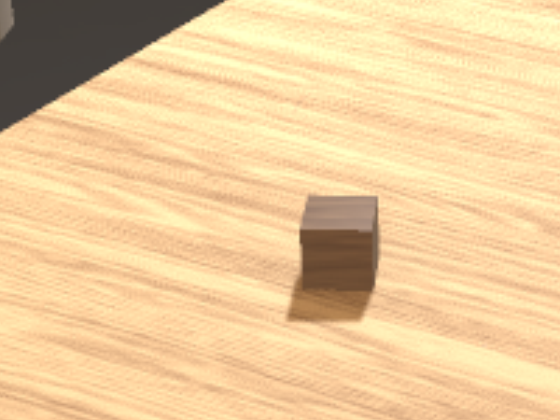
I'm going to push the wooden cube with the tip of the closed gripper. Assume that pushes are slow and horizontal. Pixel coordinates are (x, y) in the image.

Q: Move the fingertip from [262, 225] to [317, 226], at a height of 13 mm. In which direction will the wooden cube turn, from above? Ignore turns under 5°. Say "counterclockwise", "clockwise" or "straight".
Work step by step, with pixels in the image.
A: In the image, it goes mostly right.
The center of mass is at [340, 242].
The push's line passes above the center of mass.
Pushing right, above the center of mass, turns it clockwise.
Answer: clockwise
